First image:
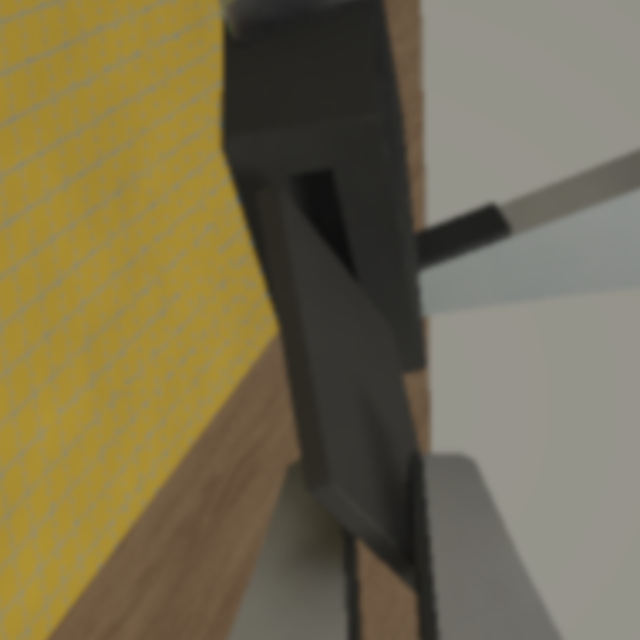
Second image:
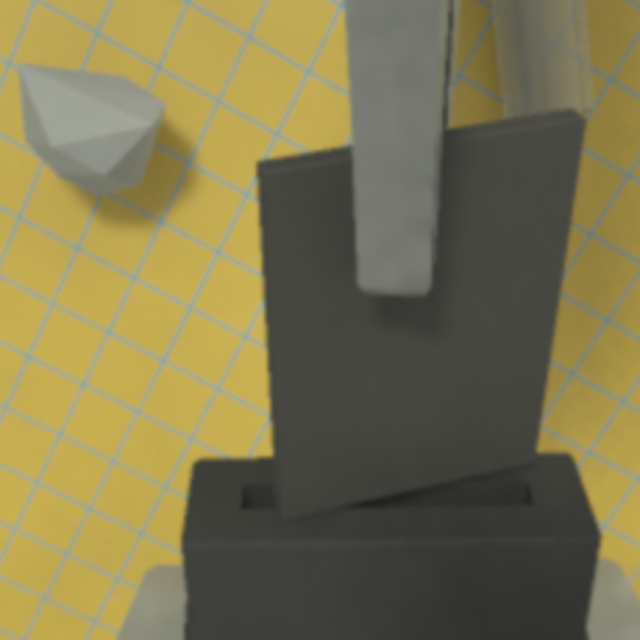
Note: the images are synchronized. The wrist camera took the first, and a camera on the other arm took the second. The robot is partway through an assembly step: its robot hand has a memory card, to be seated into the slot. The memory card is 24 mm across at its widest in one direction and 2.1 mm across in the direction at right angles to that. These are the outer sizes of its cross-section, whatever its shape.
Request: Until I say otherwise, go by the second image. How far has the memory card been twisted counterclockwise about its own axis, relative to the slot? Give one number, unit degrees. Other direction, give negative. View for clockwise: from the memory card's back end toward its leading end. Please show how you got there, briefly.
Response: Across its leading end, its midline runs from (278, 513) to (530, 456)
Matched to the slot, that would run from (273, 487) to (542, 481)
So it's rolled about 17° counterclockwise
Answer: 17

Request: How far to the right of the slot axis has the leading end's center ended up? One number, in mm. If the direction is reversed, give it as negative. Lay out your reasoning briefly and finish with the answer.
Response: Leading end at (407, 484), slot at (385, 494)
Gap along the axis ≈ 0.9 mm
Pushed straight in, it lands at (406, 492)
Its miss has a component of 21.0 px right
Scale that way ≈ 11.18 px/mm
Offset = 21.0 / 11.18 = 1.9 mm
Answer: 1.9

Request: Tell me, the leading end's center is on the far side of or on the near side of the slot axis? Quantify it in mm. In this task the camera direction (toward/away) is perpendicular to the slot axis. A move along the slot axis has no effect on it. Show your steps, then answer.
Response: The second image: leading end at (407, 484), slot at (385, 494)
The first image: leading end at (328, 263), slot at (334, 269)
Let g be the gap along the axis, d the offset away from the second image's camera, and s the offset to the right in the second image
s ≈ 1.9 mm
In the second image it looks 1.0 mm out along the axis: 0.82 g + 0.57 d - 0.01 s = 1.0
In the first image it looks -0.6 mm across the axis (right is positive): -1.0 d - 0.05 s = -0.6
Solving: g = 0.9 mm, d = 0.5 mm
Answer: far side, 0.5 mm

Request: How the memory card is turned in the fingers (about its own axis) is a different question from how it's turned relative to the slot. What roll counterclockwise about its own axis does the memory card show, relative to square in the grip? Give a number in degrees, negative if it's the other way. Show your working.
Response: Across its leading end, its midline runs from (278, 513) to (530, 456)
Square in the fingers, that would run from (275, 472) to (543, 496)
So it's rolled about 27° counterclockwise
Answer: 27

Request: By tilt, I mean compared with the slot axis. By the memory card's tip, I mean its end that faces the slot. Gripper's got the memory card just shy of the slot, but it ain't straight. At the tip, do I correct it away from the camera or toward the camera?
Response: Toward
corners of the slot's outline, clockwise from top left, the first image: (287, 174), (332, 168), (374, 349), (336, 354)
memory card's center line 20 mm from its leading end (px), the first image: (363, 433)
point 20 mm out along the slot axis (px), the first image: (342, 441)
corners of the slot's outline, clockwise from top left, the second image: (243, 484), (527, 479), (534, 505), (241, 509)
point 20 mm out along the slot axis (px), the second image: (391, 286)
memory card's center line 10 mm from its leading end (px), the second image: (411, 393)
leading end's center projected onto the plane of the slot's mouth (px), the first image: (328, 256)
